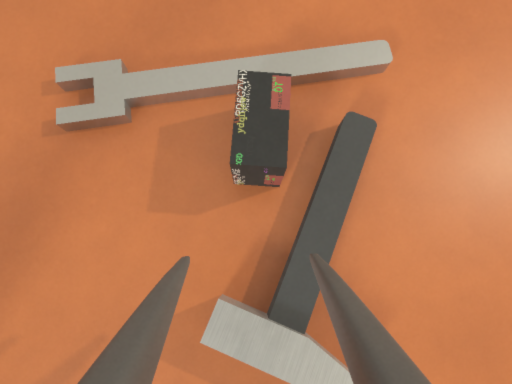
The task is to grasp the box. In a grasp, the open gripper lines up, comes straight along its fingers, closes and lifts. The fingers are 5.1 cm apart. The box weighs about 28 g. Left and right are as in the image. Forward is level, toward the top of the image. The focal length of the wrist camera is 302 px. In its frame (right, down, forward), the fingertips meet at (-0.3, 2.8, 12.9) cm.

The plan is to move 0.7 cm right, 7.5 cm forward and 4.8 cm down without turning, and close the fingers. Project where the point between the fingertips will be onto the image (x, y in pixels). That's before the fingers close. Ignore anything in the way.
(261, 139)

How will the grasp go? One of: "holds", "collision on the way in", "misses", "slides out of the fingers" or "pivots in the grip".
holds
